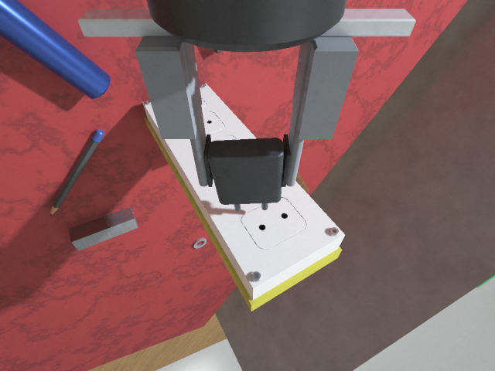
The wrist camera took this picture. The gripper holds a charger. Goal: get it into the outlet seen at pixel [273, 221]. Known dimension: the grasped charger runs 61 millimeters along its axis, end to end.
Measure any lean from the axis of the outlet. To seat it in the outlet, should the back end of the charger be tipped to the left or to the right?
right

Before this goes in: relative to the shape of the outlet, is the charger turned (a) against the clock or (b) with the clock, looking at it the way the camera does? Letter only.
b

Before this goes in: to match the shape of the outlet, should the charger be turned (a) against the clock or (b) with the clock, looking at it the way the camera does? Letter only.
a

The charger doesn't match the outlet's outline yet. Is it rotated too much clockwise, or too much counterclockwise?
It's rotated too much clockwise.

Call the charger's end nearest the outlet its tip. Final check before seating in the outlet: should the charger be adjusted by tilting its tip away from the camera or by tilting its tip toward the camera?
It should be adjusted by tilting its tip 3° toward the camera.

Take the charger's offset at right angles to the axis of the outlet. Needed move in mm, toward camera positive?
4.6 mm

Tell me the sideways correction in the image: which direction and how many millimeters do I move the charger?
Right, 16.4 mm
